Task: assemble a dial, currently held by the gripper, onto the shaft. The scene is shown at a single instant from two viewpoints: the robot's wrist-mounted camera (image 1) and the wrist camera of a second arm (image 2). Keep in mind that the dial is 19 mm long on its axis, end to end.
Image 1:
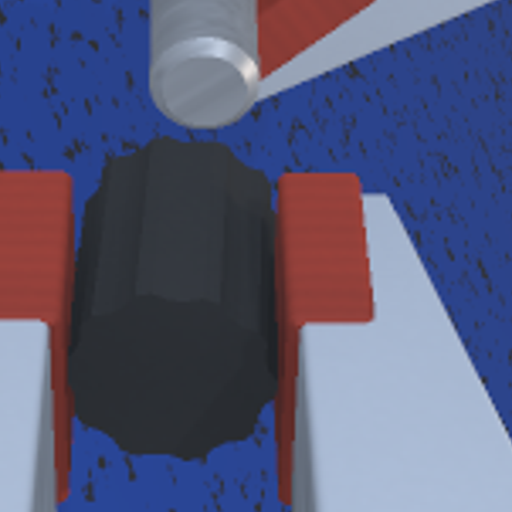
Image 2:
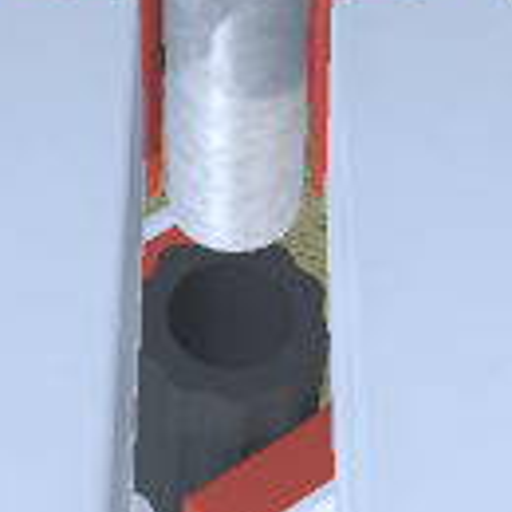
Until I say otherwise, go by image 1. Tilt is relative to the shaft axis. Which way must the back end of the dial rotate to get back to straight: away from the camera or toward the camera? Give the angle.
Away from the camera, 2°
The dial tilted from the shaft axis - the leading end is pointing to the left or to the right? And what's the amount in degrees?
right, 3°
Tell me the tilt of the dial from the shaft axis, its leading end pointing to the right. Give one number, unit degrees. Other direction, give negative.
3
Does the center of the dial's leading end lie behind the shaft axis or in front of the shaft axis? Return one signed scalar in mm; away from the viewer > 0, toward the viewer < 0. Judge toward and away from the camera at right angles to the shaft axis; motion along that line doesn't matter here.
0.9
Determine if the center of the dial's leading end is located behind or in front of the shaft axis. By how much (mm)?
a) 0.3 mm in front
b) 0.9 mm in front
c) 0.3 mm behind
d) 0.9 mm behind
d
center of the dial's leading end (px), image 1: (182,217)
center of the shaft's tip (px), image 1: (204,91)
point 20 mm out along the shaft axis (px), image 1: (207,248)
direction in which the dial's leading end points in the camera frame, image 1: [0.07, -0.56, 0.82]
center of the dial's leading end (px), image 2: (230,314)
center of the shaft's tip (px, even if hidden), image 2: (234,206)
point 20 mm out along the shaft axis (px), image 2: (233,378)
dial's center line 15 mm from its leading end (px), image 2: (218,428)
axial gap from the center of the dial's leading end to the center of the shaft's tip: 15.1 mm
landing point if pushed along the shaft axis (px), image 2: (230,182)
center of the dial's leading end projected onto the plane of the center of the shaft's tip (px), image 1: (182,101)
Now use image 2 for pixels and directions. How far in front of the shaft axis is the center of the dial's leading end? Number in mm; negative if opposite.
-2.0
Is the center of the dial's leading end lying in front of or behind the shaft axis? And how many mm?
behind, 2.0 mm
